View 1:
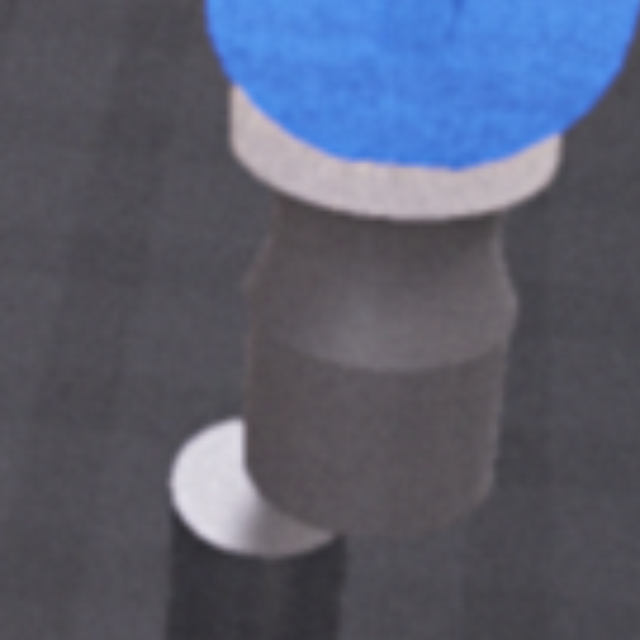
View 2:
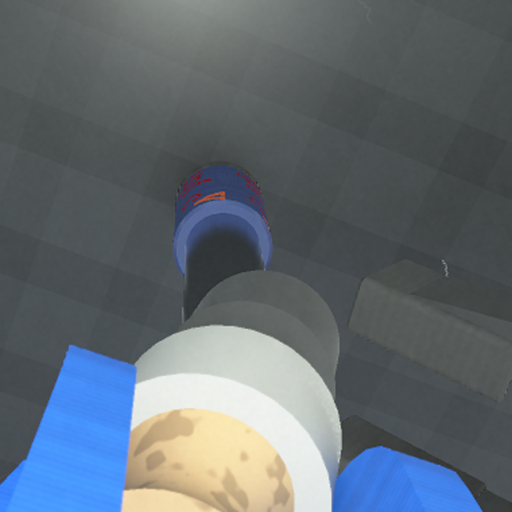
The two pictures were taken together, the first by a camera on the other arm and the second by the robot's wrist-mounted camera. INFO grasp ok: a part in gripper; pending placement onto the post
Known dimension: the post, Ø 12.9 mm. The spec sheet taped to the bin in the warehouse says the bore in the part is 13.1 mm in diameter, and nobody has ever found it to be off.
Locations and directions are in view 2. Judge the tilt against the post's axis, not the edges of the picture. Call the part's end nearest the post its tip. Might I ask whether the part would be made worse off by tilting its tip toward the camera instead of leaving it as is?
No
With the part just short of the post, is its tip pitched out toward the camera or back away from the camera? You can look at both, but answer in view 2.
Back away from the camera
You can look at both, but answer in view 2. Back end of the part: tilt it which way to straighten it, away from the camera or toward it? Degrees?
Away from the camera, 4°
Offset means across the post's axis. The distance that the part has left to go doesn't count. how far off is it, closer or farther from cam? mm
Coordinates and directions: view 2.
closer, 5.5 mm
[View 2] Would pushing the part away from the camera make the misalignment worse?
No
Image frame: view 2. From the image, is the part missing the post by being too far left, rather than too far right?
No
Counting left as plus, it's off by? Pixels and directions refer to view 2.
-4.1 mm
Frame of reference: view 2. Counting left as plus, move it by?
4.1 mm
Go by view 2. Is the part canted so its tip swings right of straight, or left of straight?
Right
